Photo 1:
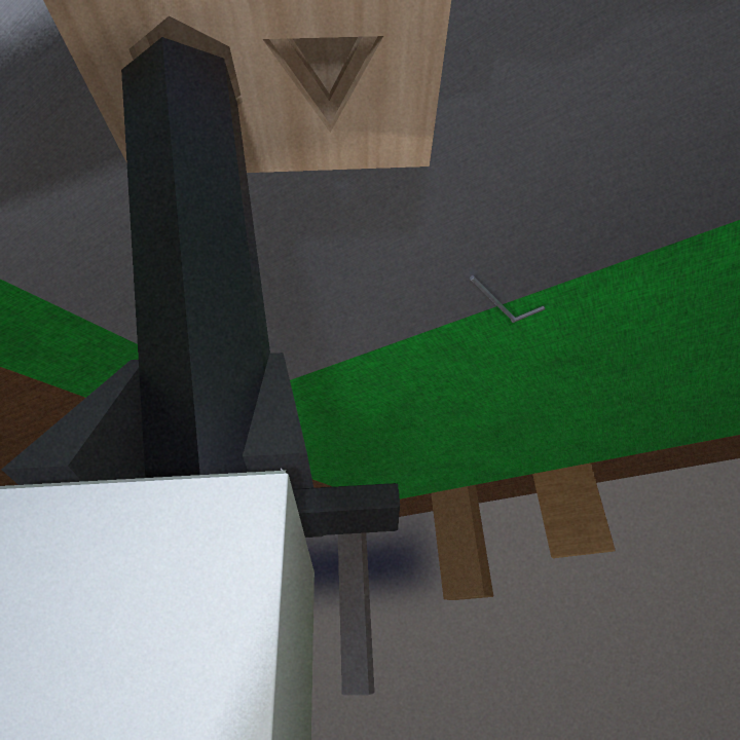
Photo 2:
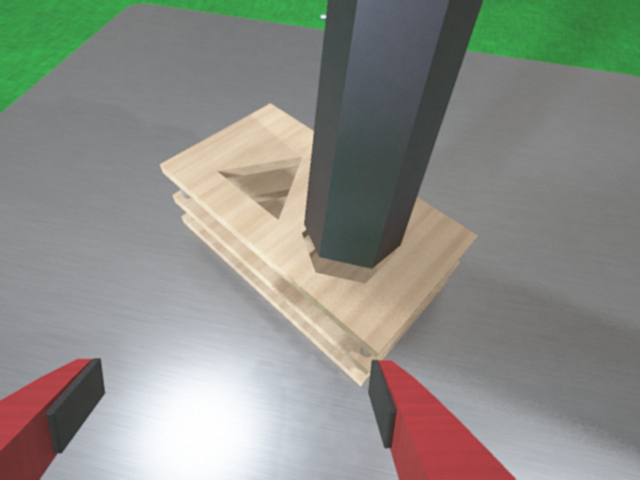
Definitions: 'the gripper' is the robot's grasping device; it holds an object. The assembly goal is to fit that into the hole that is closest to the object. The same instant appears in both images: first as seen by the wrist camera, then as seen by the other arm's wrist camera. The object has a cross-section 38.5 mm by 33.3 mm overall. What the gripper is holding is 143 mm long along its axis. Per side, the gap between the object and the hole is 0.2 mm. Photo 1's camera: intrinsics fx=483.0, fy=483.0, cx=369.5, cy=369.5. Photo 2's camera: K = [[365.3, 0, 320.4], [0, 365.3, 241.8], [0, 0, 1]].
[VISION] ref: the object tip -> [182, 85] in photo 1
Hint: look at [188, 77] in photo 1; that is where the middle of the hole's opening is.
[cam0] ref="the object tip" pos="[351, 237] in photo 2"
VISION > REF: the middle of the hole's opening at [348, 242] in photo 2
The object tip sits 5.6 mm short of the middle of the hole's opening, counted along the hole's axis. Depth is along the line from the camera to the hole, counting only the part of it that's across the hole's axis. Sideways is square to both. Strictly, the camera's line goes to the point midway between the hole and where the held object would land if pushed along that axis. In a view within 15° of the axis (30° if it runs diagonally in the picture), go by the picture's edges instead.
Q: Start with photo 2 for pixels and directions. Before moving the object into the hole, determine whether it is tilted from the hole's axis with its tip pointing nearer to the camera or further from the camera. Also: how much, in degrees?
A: Nearer, 15.1°
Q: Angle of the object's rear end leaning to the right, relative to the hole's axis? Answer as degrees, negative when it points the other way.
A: 0.9
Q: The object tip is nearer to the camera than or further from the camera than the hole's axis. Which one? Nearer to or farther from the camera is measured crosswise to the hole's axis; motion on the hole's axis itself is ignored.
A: Nearer
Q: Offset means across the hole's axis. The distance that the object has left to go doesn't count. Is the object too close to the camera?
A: Yes.
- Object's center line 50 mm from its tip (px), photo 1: [195, 209]
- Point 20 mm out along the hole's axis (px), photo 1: [181, 112]
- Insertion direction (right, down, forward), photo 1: [-0.06, -0.88, 0.47]
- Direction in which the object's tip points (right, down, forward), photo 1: [-0.18, -0.95, 0.25]
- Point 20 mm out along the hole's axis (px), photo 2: [354, 210]
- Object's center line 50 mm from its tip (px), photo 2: [378, 109]
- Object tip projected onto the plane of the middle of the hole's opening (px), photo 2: [349, 245]
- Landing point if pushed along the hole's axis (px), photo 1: [184, 75]
